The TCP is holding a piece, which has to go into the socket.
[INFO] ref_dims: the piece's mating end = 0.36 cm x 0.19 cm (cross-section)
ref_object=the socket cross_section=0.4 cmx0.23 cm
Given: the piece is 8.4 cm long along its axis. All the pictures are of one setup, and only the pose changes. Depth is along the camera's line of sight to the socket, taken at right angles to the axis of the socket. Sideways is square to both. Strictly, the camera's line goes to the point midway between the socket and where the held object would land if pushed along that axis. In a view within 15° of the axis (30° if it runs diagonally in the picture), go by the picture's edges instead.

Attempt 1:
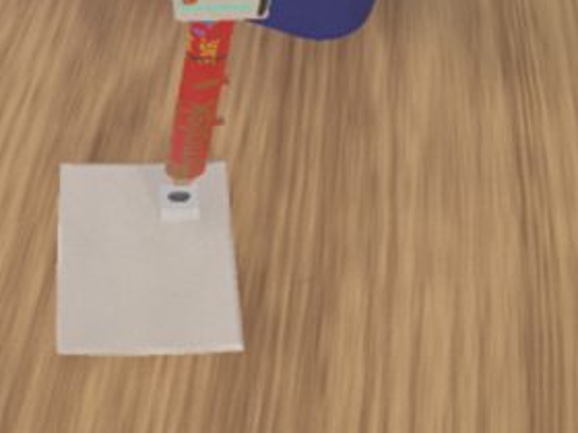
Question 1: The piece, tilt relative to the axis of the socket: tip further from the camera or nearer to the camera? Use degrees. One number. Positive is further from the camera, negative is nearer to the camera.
-2
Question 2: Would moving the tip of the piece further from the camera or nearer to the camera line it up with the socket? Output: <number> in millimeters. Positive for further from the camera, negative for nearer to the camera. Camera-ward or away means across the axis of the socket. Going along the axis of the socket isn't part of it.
-1.0
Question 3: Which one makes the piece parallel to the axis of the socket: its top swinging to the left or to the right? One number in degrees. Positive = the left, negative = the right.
5
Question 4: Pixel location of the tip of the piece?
(182, 182)

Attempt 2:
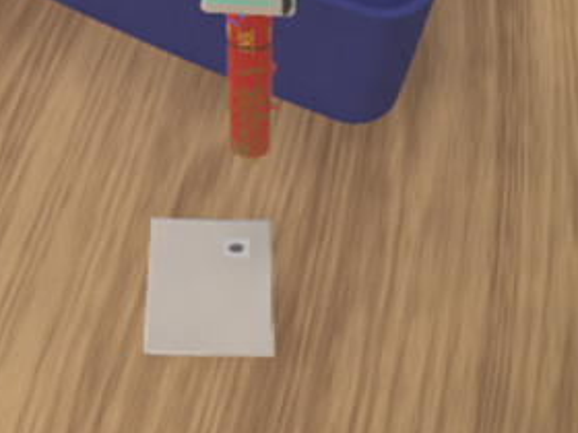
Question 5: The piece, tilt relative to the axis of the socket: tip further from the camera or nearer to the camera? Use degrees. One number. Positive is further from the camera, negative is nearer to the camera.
0
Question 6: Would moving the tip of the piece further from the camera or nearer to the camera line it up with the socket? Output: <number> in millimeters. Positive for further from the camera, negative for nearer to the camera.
-0.1
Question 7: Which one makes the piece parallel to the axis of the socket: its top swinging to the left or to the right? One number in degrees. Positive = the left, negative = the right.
0
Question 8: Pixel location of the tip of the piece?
(249, 159)

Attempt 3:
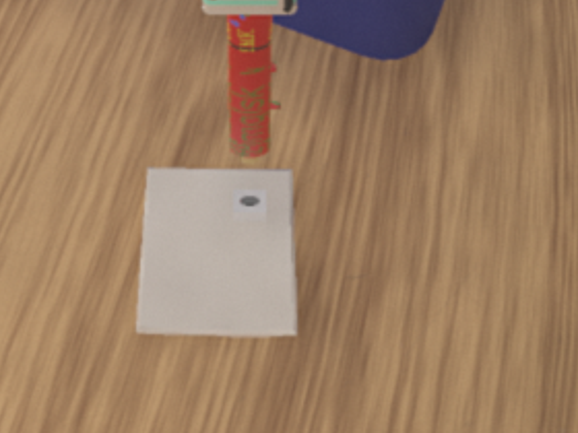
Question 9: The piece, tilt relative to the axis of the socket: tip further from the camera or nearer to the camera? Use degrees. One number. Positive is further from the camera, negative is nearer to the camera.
0
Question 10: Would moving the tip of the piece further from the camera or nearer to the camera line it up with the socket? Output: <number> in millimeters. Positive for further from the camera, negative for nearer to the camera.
0.0
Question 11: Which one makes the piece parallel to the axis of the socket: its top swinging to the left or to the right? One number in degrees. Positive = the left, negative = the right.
0
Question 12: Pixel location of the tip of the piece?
(249, 159)

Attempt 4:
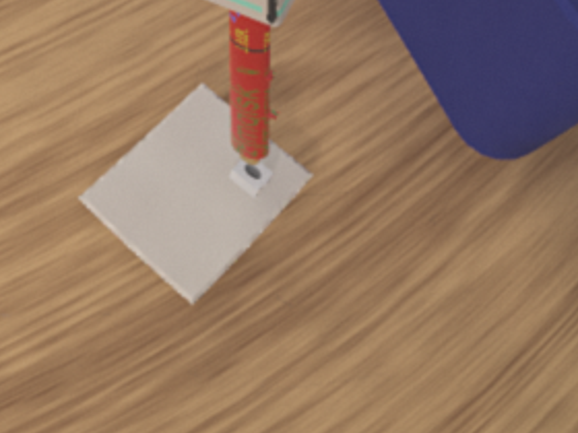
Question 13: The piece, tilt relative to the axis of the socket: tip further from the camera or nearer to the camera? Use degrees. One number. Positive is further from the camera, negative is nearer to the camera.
-3
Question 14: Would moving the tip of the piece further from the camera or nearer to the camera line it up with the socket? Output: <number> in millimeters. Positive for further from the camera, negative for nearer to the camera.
3.2
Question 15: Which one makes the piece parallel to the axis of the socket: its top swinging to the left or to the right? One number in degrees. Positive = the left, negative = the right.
-8
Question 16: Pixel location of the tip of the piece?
(249, 159)

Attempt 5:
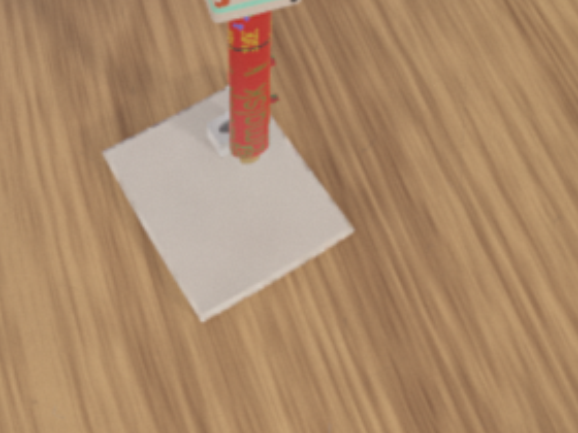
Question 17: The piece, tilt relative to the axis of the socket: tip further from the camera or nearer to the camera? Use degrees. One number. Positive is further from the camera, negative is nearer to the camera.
-3
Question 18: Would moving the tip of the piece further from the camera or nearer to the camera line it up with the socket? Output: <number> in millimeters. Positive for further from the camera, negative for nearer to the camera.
6.5
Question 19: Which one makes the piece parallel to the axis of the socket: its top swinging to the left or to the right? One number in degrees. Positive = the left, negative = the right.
1
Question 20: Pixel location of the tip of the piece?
(249, 159)

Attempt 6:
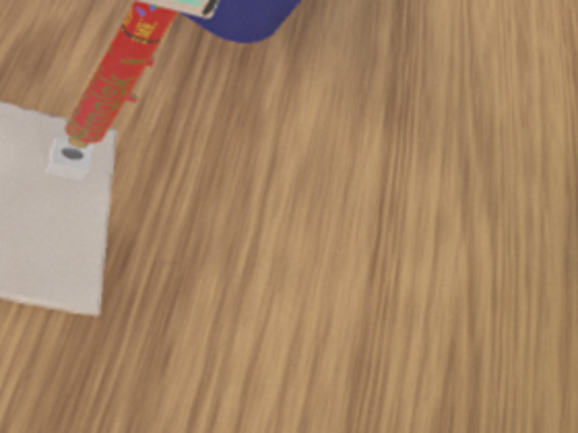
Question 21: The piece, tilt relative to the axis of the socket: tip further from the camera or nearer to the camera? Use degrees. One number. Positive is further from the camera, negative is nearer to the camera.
0
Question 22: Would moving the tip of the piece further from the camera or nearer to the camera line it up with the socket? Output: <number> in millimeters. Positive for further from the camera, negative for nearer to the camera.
-0.1
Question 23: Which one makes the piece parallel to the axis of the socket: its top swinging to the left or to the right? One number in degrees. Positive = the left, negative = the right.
0
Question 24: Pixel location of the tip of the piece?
(77, 143)

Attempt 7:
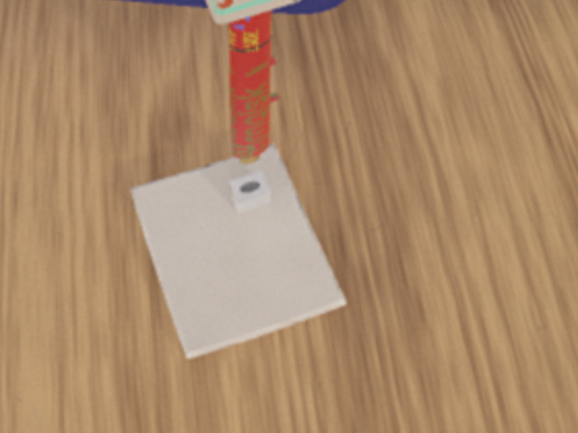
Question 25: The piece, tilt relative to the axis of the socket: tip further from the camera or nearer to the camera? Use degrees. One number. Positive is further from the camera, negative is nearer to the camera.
0
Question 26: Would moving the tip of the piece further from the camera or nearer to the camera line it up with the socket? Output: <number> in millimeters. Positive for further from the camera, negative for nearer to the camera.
-0.1
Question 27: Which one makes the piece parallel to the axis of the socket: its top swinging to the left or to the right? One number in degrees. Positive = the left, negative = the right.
0
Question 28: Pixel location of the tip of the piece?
(250, 159)

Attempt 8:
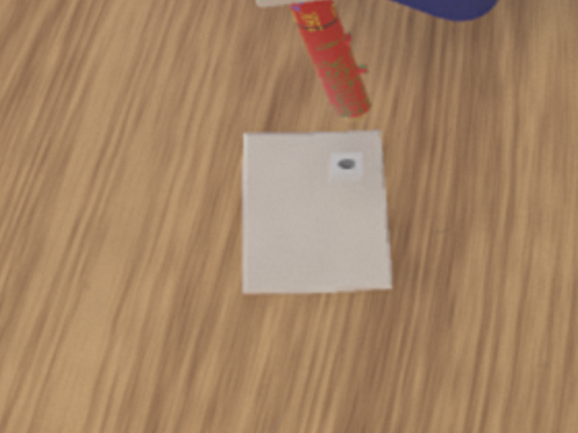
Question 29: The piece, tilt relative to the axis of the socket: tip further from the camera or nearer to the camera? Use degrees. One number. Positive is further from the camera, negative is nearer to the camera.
6
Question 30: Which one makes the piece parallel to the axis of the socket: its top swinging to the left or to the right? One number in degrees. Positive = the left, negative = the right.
-13
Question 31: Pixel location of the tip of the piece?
(355, 117)
